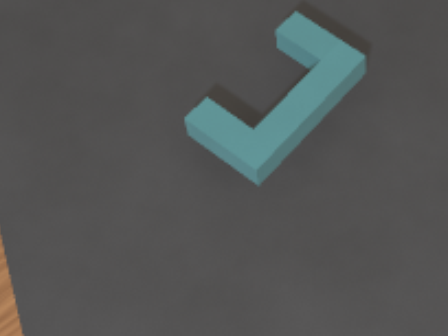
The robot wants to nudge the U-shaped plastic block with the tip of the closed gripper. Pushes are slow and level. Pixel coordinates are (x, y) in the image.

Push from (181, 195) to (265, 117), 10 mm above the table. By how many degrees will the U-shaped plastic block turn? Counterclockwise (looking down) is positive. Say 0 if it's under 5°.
0
